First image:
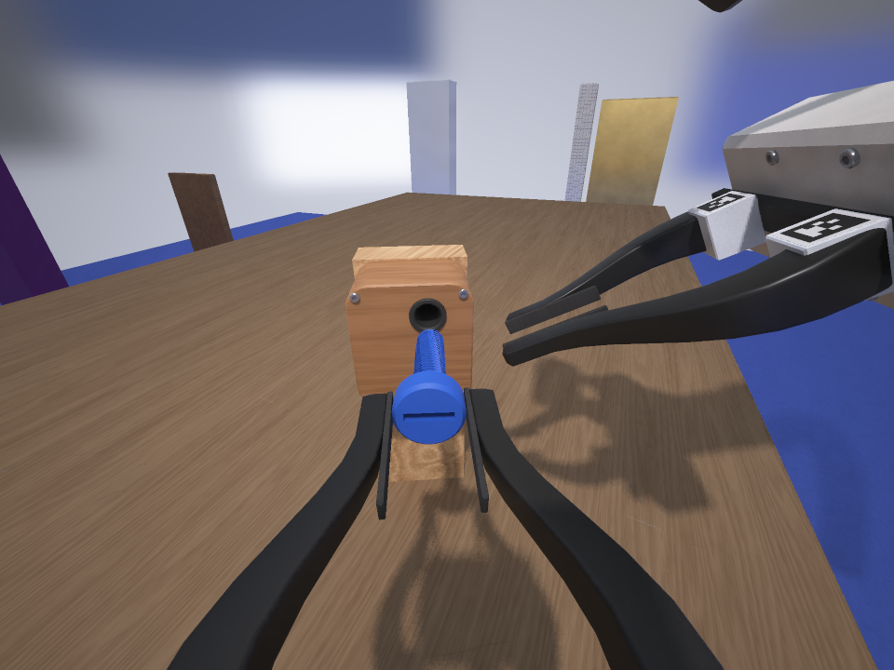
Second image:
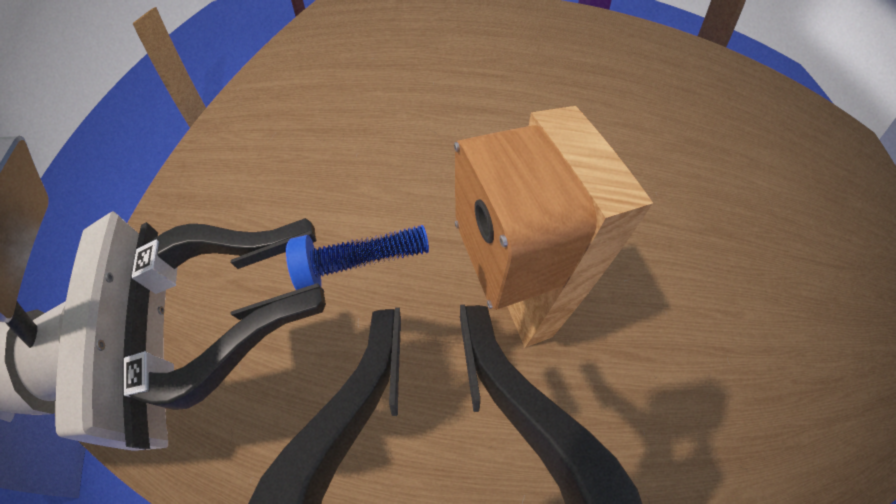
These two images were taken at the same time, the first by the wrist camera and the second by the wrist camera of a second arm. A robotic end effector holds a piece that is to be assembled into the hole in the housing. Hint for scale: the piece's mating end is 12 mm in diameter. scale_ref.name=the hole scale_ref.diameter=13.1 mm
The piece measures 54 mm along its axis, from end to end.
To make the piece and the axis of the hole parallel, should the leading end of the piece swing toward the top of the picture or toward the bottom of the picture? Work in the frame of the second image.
Up

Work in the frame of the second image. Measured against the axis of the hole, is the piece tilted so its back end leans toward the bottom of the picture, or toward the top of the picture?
Up

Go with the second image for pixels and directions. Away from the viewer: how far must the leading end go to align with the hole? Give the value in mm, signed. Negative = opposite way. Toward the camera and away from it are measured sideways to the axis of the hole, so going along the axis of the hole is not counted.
0.3

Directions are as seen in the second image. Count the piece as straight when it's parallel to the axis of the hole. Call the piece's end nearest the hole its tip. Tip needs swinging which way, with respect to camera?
Toward the camera.
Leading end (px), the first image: (430, 341)
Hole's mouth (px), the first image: (427, 317)
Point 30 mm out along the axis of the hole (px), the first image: (429, 348)
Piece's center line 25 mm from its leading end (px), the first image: (429, 369)
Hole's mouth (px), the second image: (482, 222)
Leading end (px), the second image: (425, 238)
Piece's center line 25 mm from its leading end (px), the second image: (364, 252)
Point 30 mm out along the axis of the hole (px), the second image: (411, 242)
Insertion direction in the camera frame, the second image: [0.95, -0.28, 0.14]
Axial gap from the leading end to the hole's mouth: 24.1 mm
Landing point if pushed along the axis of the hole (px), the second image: (482, 222)
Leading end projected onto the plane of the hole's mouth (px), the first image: (428, 316)
